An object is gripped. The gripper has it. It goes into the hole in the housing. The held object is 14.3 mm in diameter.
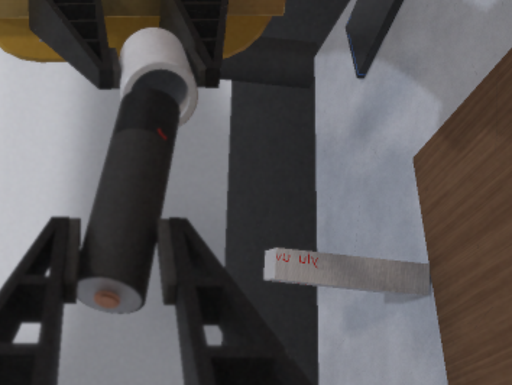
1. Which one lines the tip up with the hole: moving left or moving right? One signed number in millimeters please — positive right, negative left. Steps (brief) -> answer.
Tip at [150, 109], hole at [159, 98]
Gap along the axis ≈ 8.0 mm
Pushed straight in, it lands at [148, 97]
Its miss has a component of 10.7 px left
Scale that way ≈ 4.1 px/mm
Offset = 10.7 / 4.1 = 2.6 mm
=> 2.6
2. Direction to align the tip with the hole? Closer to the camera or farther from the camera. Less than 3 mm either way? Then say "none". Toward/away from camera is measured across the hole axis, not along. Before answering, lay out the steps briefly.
Tip at [150, 109], hole at [159, 98]
Gap along the axis ≈ 8.0 mm
Pushed straight in, it lands at [148, 97]
Its miss has a component of 2.7 px closer to the camera
Scale that way ≈ 3.85 px/mm
Offset = 2.7 / 3.85 = 0.7 mm
=> none
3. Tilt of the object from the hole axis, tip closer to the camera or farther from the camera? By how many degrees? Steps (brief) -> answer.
Tip at [150, 109]
50 mm back along its center line: [107, 296]
If it were straight, that would be at [167, 219]
The difference has a component of 83.3 px farther from the camera
At about 4.74 px/mm, that's 83.3 / 4.74 = 17.6 mm
Its tail end leans asin(17.6 / 50) = 21° that way, so its tip points closer to the camera
=> 21° closer
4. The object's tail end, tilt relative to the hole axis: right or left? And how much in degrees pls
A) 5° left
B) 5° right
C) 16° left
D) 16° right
C
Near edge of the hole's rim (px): [154, 69]
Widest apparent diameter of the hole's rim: 61 px
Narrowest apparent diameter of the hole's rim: 57 px
